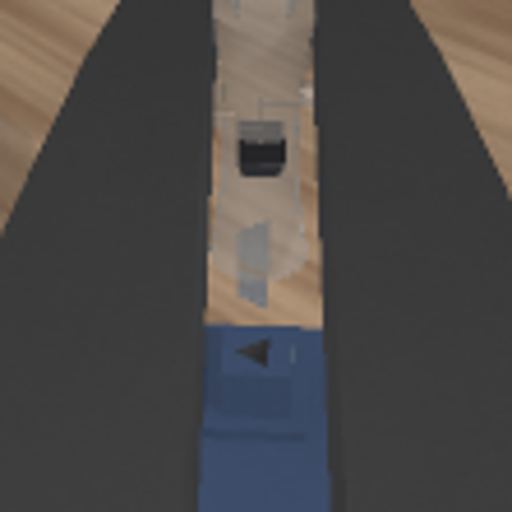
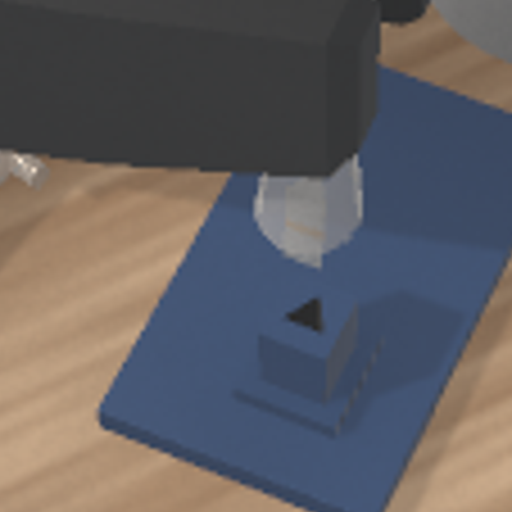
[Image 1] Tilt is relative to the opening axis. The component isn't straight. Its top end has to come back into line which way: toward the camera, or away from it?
toward

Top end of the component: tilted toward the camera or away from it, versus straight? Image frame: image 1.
Away
